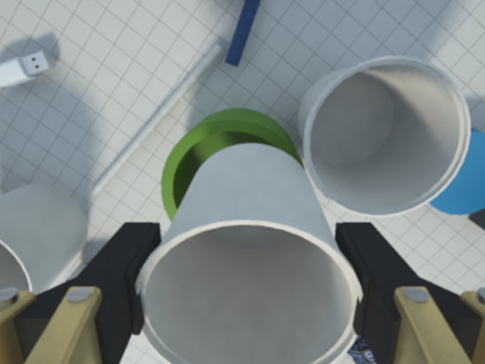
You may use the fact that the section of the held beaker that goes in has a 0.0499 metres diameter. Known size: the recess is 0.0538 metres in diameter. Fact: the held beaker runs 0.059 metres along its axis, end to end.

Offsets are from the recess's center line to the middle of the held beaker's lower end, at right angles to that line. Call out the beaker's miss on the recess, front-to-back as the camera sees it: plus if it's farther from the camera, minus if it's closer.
-1.0 mm
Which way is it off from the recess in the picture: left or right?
Right
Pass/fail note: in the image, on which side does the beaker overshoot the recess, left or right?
Right
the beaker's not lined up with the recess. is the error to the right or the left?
to the right
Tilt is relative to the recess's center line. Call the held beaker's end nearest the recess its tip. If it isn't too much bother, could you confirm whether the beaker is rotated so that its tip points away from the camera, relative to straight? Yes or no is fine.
No
